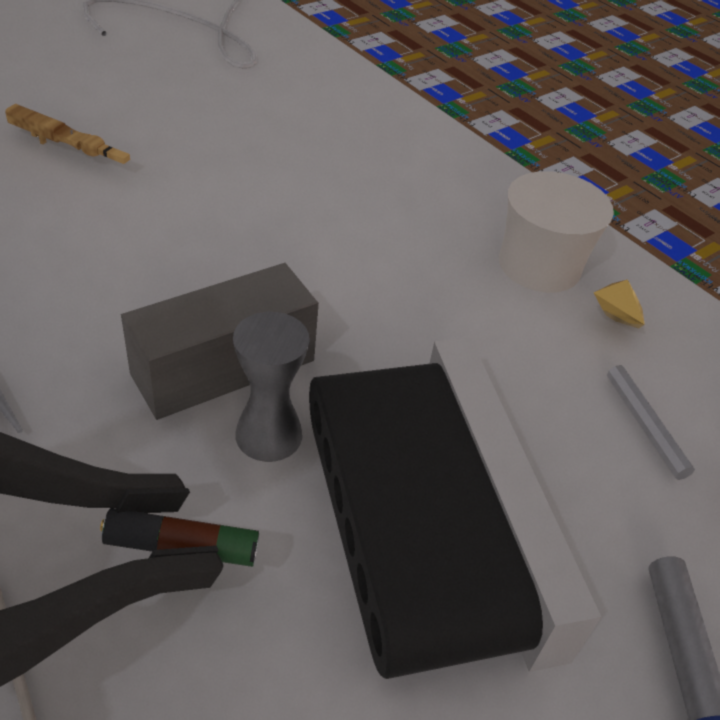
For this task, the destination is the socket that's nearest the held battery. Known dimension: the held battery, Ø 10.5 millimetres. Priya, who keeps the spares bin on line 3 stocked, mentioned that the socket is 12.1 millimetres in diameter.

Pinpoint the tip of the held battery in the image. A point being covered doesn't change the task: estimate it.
[256, 548]
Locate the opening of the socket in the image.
[349, 537]
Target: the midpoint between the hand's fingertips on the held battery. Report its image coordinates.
[197, 528]
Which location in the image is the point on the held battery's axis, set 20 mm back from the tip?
[188, 538]
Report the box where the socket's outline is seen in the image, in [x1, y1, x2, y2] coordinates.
[345, 517, 354, 557]
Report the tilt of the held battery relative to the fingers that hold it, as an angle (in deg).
39.8
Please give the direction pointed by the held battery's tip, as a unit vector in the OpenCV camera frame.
[0.98, 0.17, 0.07]
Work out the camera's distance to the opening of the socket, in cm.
25.9 cm
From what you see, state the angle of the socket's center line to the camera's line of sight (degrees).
78.9
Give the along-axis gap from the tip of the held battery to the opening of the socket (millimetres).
28.6
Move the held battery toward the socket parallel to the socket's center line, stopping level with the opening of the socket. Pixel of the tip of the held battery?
[351, 533]
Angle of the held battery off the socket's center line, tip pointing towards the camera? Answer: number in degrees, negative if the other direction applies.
4.9
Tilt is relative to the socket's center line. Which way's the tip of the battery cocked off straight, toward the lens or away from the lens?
Toward
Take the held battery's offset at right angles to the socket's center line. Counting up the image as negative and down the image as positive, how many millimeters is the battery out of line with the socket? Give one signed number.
-0.9 mm
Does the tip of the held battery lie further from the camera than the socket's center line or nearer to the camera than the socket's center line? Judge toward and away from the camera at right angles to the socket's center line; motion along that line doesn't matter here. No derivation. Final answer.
Nearer
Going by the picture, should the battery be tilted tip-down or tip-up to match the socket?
tip-up
